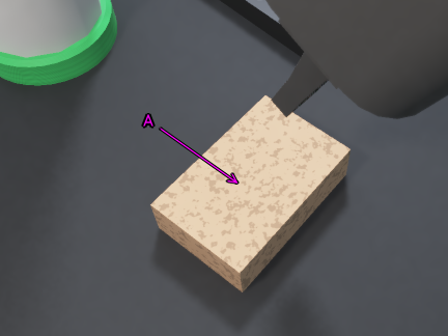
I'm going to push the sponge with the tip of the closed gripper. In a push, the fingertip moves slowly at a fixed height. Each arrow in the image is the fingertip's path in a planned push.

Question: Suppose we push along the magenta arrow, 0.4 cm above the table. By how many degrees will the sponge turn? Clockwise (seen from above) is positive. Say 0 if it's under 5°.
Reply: 0
